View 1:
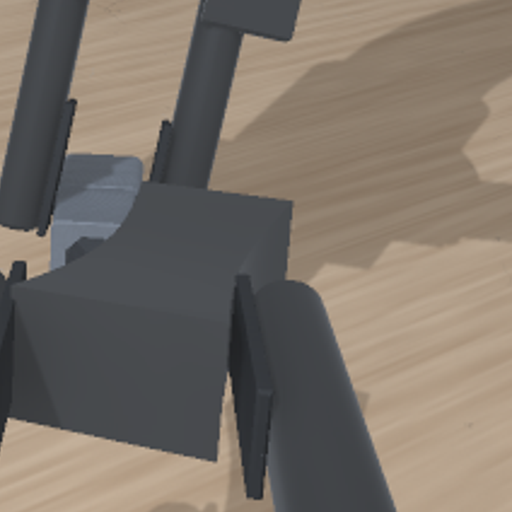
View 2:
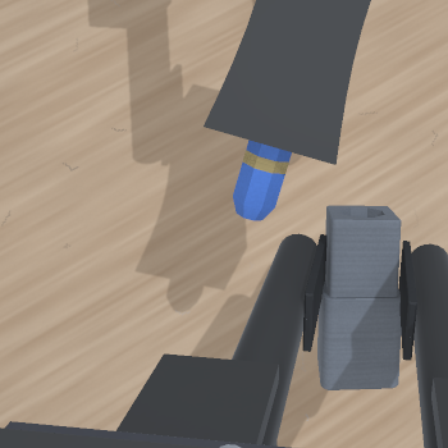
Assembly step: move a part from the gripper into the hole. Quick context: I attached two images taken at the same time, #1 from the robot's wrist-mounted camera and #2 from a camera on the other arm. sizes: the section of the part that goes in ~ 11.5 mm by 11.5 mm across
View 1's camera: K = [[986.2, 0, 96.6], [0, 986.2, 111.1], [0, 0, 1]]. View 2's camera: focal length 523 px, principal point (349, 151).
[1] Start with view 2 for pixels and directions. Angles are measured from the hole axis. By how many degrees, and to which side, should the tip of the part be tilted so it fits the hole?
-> 15.3° to the right

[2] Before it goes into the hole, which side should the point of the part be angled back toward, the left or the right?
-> It should be angled back toward the right.

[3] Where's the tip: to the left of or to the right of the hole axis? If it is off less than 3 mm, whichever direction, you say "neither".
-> left

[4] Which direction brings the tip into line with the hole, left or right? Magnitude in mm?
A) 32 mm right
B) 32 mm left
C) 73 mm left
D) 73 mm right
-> A

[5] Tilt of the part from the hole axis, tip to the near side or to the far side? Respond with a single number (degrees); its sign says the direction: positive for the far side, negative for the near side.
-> 5.1

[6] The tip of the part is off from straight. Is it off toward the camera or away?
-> away

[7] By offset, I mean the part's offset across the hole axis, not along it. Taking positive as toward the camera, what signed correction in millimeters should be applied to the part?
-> -17 mm
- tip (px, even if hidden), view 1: (230, 213)
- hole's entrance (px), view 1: (91, 262)
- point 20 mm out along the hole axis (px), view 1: (86, 298)
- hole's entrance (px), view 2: (362, 212)
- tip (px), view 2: (250, 215)
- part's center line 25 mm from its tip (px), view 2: (276, 127)
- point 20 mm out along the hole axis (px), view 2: (364, 147)
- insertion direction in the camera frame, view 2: [-0.04, 0.99, 0.10]
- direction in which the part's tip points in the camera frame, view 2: [-0.30, 0.94, 0.16]
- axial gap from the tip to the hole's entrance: 2 mm
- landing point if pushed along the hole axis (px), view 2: (249, 224)
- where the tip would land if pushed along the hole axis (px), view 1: (229, 210)

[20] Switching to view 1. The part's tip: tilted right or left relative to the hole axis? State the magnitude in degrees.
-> right, 14.6 degrees

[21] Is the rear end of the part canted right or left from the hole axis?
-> left

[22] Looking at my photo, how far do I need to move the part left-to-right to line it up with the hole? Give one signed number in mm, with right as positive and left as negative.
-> -34 mm
